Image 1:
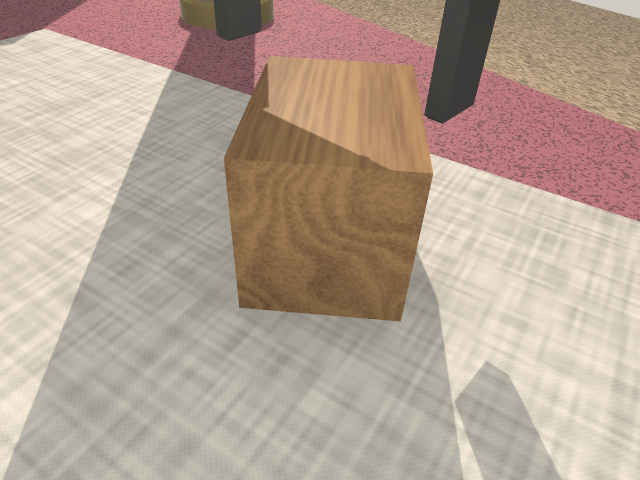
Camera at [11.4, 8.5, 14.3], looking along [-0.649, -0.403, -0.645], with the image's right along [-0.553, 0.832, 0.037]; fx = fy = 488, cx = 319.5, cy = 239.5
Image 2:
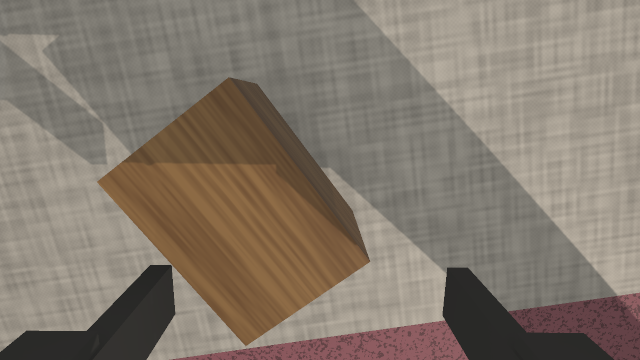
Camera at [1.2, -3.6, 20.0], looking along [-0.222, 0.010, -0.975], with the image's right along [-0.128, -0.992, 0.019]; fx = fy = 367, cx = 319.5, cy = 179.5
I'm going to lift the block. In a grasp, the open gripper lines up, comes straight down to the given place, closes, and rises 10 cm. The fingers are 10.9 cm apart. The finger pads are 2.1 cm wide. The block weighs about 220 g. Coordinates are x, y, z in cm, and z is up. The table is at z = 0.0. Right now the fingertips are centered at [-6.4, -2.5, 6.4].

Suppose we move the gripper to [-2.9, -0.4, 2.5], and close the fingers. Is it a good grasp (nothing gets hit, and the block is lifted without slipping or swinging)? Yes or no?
Yes

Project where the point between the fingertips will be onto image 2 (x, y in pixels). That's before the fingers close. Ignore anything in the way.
[258, 190]

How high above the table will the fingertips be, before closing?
2.5 cm

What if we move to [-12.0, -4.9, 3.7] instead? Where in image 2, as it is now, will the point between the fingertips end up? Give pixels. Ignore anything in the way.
[373, 356]

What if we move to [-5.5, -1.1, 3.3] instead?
[280, 242]

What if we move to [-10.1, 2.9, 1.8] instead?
[223, 320]
